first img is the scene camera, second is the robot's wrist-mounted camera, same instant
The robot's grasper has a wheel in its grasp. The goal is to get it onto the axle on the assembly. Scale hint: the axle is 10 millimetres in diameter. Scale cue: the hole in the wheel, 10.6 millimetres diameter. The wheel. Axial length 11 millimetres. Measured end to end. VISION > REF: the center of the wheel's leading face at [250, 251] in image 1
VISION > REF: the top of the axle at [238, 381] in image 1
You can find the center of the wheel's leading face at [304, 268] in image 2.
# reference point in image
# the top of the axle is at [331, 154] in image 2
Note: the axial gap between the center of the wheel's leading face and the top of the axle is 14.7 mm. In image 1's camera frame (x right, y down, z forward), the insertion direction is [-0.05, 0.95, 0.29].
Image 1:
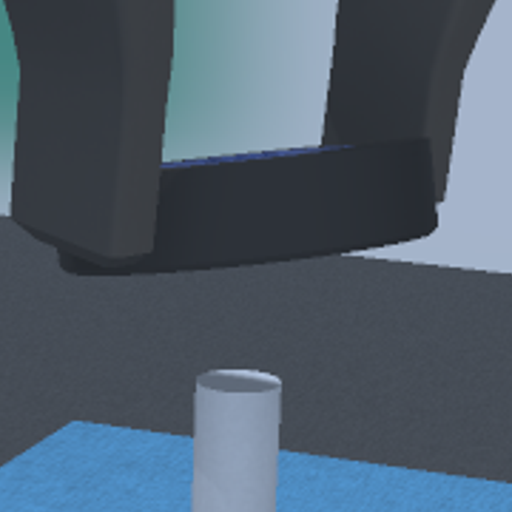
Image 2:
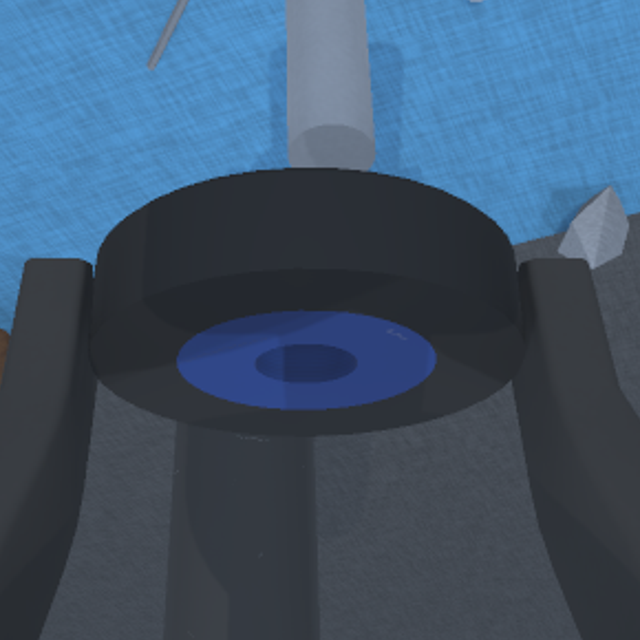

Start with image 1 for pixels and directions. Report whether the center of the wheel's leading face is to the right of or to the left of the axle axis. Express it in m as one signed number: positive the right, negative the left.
0.0008
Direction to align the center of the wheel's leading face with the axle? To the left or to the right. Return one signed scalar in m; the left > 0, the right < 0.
0.0008
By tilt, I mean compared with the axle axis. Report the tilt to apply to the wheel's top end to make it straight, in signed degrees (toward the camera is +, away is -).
+8°
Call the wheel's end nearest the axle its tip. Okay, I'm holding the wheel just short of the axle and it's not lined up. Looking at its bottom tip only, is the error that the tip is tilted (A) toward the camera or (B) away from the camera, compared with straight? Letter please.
A
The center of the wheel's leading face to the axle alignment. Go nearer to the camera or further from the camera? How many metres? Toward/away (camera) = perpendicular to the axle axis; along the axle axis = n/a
0.0038 m nearer
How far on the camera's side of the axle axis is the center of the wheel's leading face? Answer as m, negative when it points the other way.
-0.0038
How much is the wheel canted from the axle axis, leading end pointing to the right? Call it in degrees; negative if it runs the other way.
9
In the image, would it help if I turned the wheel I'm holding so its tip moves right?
No
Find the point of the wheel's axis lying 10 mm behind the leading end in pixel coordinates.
[240, 164]
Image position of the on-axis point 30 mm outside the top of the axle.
[248, 124]
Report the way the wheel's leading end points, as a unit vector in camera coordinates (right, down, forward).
[0.10, 0.98, 0.17]
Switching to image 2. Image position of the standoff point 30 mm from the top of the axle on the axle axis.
[341, 380]
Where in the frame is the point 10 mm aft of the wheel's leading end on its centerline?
[306, 356]
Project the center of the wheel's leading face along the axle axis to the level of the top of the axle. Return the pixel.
[302, 166]
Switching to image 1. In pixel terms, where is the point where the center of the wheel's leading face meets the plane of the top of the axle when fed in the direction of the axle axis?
[245, 372]
